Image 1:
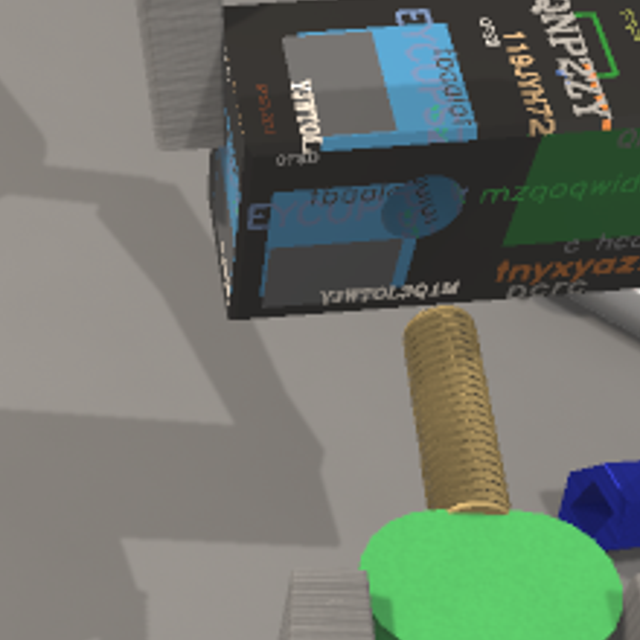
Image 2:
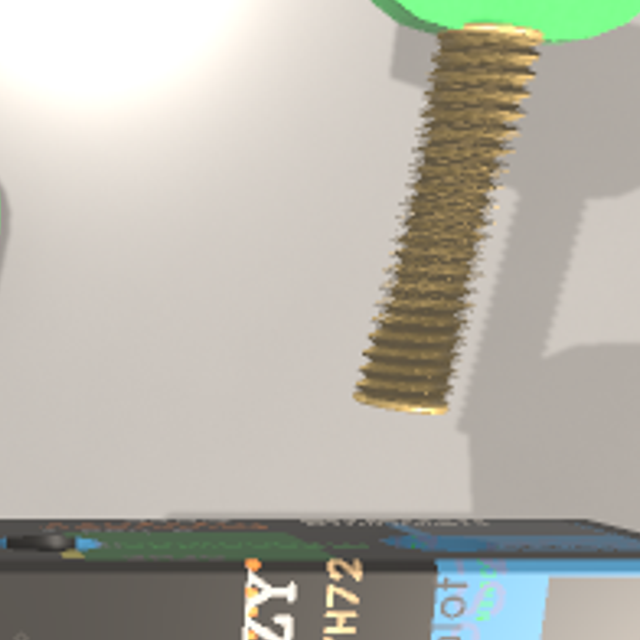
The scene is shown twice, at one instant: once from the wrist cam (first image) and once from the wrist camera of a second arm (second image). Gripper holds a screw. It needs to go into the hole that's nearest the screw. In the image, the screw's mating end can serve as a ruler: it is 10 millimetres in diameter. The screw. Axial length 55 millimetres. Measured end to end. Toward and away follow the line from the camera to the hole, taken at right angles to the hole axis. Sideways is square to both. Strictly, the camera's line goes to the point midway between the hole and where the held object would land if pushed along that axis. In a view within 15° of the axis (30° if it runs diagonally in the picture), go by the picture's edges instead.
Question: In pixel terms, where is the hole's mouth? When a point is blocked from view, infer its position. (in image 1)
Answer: x=421, y=207
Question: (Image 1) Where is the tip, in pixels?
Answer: x=438, y=330
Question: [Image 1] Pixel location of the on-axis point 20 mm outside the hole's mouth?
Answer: x=452, y=323
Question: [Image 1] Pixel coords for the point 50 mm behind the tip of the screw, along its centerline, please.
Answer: x=490, y=634
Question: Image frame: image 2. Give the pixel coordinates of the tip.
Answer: x=399, y=405
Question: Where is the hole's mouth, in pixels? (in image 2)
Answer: x=441, y=543
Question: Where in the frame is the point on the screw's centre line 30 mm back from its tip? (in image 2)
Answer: x=478, y=84
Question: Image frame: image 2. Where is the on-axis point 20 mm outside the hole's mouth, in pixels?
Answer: x=465, y=331
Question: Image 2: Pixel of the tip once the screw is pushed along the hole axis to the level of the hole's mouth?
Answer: x=386, y=530
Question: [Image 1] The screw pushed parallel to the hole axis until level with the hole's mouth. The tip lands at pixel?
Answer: x=420, y=260
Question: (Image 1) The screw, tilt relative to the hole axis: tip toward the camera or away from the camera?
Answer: away
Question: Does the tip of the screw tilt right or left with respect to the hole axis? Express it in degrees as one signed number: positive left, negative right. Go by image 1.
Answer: -3
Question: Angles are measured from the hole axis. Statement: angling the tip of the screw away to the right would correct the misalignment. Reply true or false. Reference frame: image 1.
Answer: false
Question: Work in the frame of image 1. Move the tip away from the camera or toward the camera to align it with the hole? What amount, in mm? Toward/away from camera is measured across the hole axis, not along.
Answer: toward, 10.1 mm
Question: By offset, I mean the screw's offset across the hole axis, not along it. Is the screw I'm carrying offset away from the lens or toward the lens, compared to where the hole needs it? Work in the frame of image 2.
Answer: It's offset away from the lens.
